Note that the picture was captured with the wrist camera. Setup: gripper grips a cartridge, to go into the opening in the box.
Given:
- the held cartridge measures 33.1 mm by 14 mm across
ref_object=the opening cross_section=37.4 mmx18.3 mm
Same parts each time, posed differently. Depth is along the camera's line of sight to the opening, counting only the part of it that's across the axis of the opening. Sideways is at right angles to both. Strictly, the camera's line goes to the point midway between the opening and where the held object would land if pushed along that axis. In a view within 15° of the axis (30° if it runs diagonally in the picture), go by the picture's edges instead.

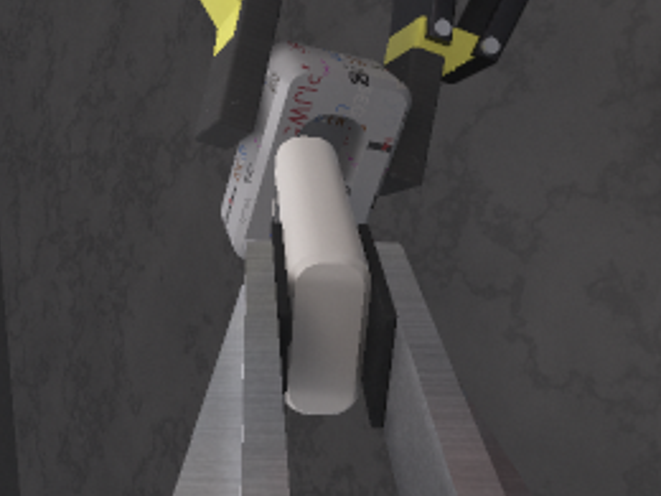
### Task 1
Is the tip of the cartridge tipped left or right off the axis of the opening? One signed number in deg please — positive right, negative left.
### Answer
11

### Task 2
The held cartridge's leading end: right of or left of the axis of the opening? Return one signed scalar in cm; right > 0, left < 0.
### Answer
-0.69

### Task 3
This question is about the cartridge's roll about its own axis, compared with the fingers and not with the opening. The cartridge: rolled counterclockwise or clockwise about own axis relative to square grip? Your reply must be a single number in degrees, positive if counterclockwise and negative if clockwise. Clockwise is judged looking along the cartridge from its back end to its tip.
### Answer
0

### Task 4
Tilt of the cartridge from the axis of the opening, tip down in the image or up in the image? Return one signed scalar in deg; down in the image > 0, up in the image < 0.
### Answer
2

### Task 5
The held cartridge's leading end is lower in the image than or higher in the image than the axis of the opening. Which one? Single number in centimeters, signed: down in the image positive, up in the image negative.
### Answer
-0.15
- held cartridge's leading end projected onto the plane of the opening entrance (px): [291, 181]

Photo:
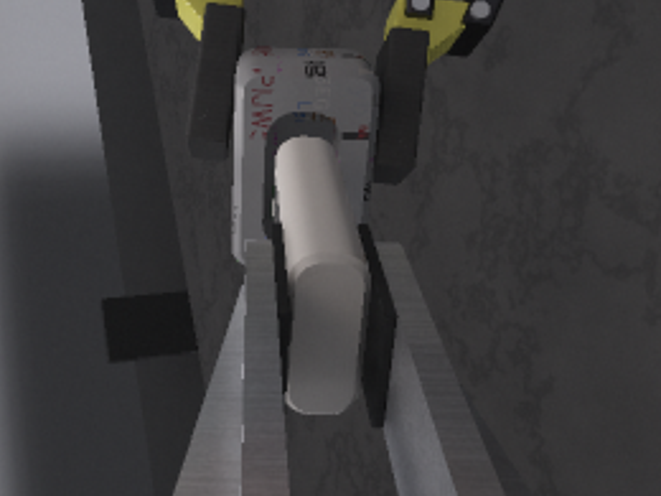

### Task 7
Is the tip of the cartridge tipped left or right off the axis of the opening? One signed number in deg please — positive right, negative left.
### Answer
0

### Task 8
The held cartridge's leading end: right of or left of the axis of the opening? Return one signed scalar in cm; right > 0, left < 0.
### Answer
0.00

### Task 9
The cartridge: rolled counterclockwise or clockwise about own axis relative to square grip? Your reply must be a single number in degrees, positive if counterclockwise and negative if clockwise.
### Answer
0

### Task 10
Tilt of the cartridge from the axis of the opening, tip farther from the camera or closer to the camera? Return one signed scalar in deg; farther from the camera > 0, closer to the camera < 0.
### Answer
0

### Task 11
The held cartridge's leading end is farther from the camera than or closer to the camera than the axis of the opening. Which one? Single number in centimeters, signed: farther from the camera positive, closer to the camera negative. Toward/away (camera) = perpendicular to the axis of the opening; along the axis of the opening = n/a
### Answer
0.00
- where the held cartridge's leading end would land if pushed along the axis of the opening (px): [300, 184]

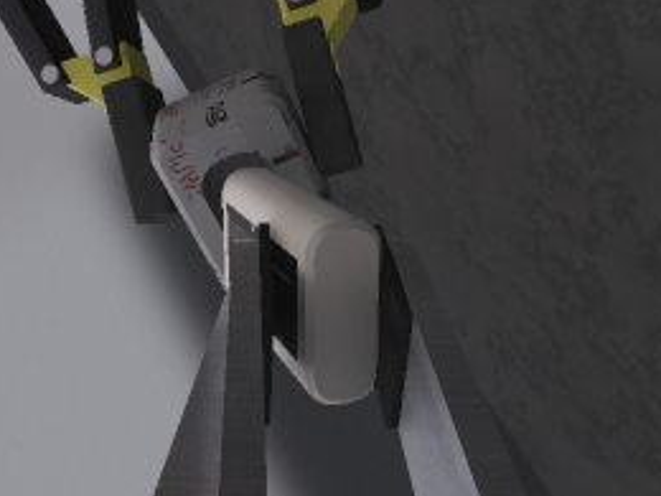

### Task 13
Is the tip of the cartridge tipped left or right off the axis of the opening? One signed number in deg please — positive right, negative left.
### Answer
-15

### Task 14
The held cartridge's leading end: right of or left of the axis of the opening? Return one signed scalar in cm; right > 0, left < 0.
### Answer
-0.20

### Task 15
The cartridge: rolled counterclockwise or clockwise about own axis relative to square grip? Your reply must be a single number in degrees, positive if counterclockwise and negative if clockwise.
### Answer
3

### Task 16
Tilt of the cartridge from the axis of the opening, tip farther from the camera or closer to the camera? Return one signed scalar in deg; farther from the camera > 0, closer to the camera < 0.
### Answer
16

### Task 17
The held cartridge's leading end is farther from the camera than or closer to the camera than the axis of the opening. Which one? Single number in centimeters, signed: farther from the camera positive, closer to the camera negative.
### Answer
0.08
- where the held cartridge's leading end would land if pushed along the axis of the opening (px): [250, 223]

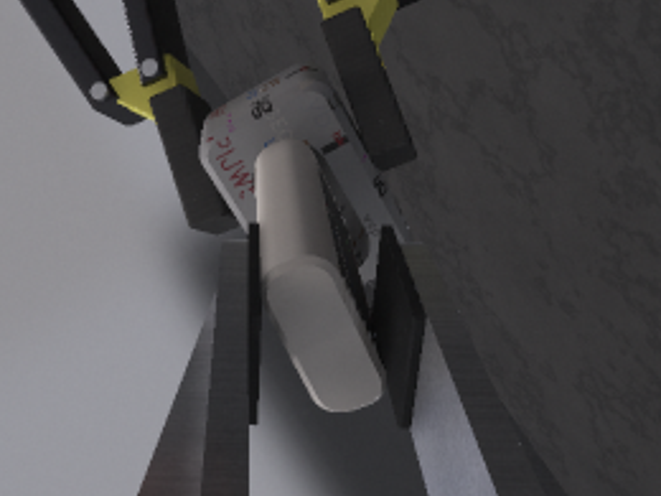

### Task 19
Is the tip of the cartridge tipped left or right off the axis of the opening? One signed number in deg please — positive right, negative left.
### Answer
0

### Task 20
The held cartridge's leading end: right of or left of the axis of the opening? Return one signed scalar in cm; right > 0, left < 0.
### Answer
-0.16

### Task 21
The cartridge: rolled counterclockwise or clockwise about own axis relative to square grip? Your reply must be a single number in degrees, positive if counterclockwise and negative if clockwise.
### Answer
26

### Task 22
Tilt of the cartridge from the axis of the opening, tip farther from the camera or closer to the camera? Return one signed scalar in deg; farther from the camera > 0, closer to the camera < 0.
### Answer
-1

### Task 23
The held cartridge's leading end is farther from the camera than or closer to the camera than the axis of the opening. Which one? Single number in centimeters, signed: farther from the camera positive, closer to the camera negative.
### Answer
-0.39
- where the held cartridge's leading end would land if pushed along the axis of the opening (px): [303, 200]

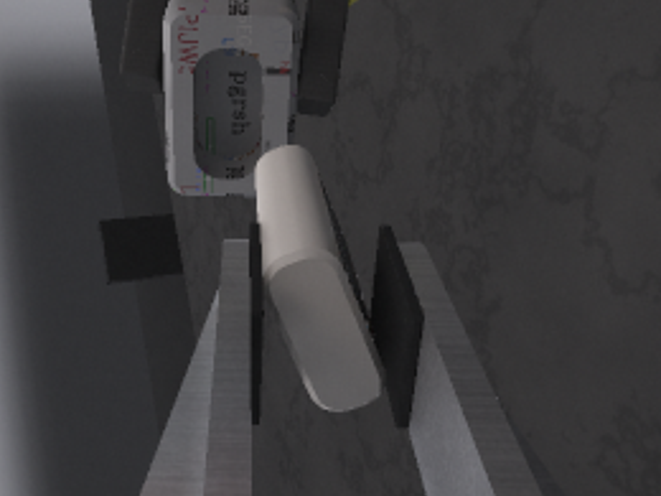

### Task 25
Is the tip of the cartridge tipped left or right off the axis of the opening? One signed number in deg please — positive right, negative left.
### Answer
-1

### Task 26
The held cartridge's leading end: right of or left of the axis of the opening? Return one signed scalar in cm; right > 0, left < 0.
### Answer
1.76

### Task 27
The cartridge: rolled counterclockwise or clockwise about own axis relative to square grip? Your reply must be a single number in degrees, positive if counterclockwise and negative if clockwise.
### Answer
24

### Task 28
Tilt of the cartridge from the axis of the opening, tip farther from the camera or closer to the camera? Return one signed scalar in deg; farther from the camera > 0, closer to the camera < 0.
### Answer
8

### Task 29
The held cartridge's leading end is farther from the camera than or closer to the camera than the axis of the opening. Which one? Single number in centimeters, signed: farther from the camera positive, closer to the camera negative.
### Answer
1.10
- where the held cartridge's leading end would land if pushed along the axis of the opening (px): [295, 151]

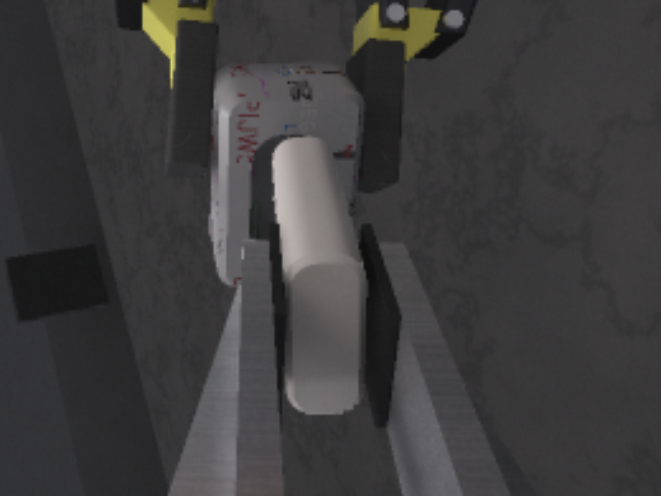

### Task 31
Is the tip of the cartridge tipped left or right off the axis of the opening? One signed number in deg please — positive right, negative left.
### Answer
6

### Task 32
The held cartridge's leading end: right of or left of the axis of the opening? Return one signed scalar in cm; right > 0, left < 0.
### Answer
0.41

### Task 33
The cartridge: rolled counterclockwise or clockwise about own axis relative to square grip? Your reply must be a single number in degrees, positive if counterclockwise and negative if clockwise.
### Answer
4

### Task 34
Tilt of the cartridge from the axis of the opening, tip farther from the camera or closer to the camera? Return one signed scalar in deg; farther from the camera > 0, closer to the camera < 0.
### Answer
7

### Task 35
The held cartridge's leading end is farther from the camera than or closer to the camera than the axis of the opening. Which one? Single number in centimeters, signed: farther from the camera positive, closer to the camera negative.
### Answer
-0.27
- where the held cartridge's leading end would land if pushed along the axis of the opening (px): [298, 189]

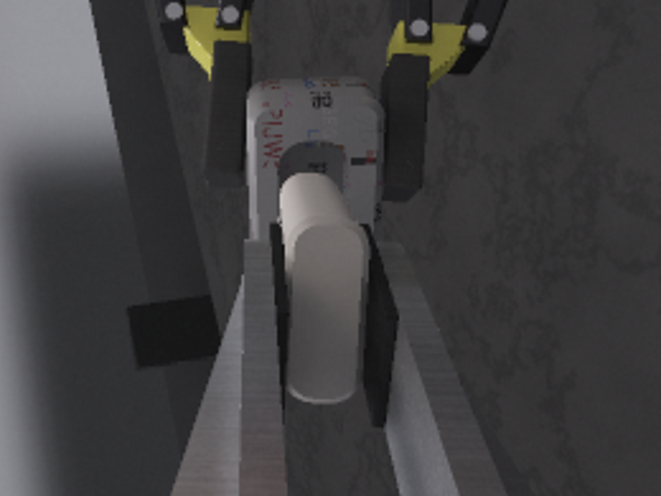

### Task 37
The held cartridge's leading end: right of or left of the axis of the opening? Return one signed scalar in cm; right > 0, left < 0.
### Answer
-0.28

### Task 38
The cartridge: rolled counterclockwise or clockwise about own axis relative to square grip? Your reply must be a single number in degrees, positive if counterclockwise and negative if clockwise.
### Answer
0

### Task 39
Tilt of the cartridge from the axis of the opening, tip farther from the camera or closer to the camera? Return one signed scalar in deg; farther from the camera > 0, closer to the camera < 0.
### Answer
15
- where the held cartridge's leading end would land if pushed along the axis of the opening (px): [302, 208]

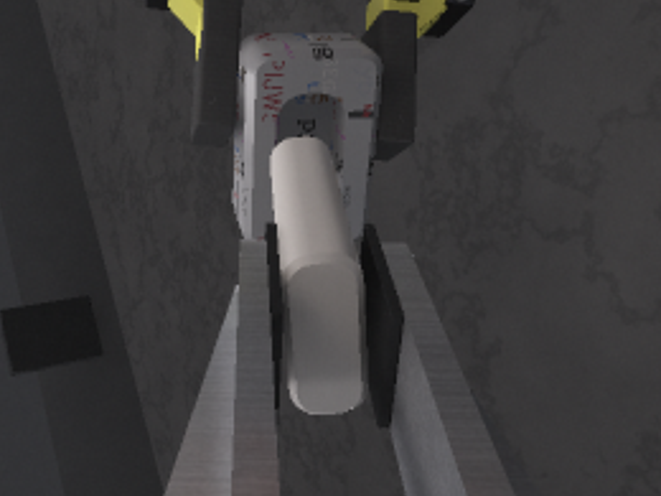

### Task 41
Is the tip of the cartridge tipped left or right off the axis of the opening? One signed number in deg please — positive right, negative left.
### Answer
7

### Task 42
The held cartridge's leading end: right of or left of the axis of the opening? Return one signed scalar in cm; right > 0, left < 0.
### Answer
-0.57

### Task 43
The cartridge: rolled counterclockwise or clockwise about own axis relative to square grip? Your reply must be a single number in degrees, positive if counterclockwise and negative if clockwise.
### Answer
7

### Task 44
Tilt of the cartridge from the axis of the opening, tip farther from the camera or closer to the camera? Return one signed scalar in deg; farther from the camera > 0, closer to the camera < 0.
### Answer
4
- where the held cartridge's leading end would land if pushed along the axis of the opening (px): [287, 170]
